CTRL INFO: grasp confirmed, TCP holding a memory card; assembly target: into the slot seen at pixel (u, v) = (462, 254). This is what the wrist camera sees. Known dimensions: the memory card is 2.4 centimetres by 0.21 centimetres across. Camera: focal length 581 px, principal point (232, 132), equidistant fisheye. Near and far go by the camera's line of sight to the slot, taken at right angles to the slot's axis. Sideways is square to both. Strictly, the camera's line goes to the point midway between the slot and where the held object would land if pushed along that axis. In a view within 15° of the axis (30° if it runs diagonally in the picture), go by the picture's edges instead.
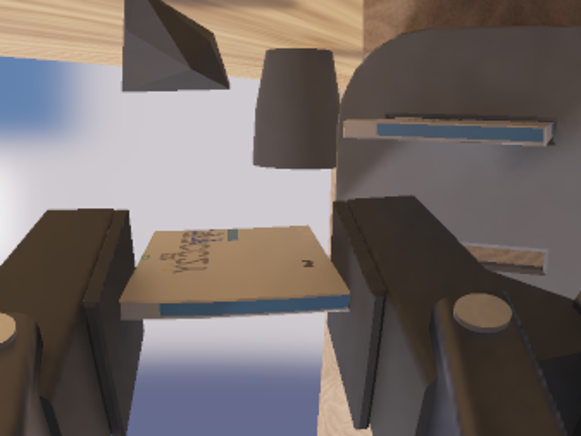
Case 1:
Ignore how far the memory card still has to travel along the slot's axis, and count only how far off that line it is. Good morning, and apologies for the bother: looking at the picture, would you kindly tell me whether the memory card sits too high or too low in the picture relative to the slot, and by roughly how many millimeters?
Too high, by 19.4 mm
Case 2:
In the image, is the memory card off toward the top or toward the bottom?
Top
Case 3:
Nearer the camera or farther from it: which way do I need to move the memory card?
Nearer the camera.
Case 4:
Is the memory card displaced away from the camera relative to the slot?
Yes
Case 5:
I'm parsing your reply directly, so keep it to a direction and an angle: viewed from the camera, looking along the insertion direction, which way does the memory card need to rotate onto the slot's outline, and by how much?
clockwise 3°
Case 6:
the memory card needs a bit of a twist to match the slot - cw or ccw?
cw
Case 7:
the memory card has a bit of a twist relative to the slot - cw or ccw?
ccw
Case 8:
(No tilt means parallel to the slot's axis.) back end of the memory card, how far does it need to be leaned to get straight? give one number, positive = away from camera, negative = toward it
+29°
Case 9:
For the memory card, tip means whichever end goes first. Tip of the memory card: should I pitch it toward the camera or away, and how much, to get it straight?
Toward, 29°
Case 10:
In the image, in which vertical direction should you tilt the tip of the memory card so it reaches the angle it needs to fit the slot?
Down
